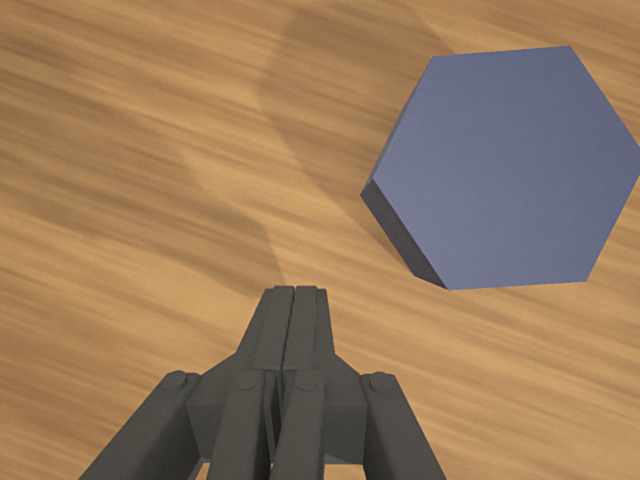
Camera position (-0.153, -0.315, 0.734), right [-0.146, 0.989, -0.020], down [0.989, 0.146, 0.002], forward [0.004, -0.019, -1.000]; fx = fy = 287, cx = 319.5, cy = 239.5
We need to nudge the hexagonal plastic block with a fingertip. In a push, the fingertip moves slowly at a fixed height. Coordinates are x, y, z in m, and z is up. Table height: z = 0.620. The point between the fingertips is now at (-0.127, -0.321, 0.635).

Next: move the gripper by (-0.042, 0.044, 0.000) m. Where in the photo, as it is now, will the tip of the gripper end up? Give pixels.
(441, 209)

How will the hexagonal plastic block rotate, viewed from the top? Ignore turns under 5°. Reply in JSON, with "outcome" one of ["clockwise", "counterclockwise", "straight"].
{"outcome": "straight"}

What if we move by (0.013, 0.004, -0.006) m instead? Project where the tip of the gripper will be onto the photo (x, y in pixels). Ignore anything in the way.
(303, 345)

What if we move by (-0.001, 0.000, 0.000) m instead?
(297, 310)

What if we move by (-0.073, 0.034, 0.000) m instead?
(425, 117)

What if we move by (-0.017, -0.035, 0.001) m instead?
(202, 247)
